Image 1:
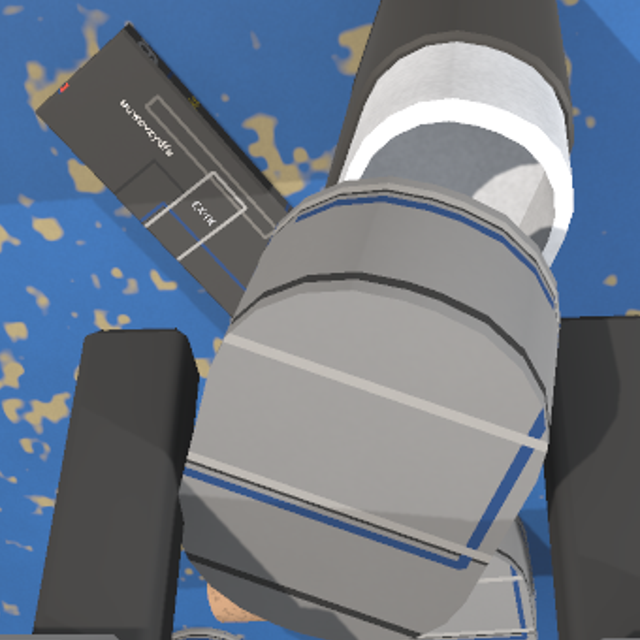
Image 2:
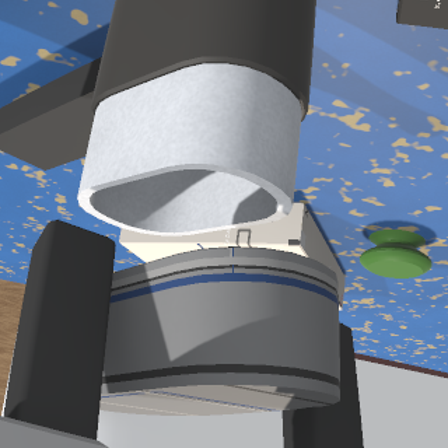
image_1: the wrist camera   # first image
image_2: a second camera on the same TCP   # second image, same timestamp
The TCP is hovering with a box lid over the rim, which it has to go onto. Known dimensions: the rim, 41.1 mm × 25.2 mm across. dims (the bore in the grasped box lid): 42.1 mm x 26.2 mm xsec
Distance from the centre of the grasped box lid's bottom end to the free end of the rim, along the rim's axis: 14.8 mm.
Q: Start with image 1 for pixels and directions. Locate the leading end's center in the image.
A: (379, 368)

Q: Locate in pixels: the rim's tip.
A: (428, 270)

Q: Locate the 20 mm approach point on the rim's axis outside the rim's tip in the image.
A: (419, 366)

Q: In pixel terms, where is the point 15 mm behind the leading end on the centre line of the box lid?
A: (353, 463)

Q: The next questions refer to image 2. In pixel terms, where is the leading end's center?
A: (200, 288)

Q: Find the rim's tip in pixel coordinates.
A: (179, 204)

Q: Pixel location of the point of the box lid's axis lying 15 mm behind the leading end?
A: (198, 377)

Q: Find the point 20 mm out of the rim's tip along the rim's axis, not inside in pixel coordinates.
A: (162, 315)

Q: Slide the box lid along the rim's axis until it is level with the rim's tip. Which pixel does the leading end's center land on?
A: (212, 206)

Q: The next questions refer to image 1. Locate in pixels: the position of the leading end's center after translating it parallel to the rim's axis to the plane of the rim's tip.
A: (390, 299)

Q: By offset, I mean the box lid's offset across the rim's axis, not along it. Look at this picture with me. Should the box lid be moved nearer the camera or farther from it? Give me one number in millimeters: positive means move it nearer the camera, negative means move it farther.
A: +4.3 mm

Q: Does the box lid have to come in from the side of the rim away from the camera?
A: Yes

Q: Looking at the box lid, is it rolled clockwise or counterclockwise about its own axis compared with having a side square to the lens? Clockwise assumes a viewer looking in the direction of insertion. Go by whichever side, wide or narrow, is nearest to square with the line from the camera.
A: Clockwise

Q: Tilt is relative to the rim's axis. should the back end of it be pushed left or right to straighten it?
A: right

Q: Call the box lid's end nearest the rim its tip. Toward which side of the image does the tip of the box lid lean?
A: Right

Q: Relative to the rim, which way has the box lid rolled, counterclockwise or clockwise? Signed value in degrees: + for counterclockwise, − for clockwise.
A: 1.6

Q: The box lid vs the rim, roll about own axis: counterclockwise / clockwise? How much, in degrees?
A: Counterclockwise, 1.6°

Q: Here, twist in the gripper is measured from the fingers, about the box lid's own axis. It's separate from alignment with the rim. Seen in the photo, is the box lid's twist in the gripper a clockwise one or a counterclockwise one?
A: It's a clockwise twist.

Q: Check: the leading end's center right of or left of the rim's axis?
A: Left

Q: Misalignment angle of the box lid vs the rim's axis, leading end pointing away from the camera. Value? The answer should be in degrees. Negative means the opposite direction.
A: -5.2

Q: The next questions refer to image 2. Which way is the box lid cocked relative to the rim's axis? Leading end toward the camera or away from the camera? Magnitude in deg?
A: Away, 1.8°

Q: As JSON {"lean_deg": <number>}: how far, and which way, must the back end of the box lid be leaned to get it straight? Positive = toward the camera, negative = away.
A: {"lean_deg": -1.8}
